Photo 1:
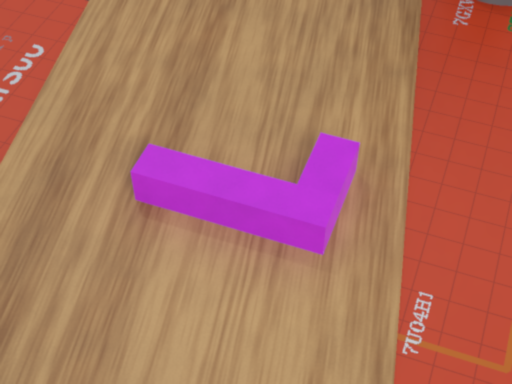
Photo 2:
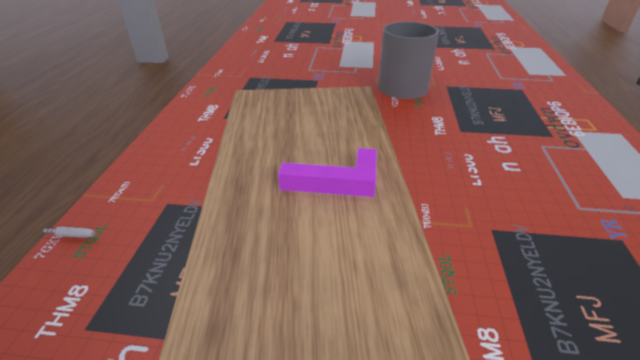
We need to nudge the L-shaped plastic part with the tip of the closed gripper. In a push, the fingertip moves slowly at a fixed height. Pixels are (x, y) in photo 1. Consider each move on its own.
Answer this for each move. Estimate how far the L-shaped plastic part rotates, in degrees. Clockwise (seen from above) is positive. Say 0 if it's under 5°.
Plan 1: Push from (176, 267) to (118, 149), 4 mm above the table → 13
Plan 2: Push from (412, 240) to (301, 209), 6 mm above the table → 0
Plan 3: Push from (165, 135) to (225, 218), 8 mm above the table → -33
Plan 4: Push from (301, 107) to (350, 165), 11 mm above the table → 20
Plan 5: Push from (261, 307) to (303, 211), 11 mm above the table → -17
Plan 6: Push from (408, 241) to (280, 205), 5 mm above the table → 0
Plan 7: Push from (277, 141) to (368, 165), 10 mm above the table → 28
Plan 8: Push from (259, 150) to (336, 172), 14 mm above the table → 17
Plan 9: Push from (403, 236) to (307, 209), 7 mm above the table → 0
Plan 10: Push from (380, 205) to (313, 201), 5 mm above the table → 0
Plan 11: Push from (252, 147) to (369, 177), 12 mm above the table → 31
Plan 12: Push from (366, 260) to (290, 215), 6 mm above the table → 0
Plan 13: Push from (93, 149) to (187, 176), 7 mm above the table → 0
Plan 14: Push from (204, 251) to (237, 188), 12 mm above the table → 16
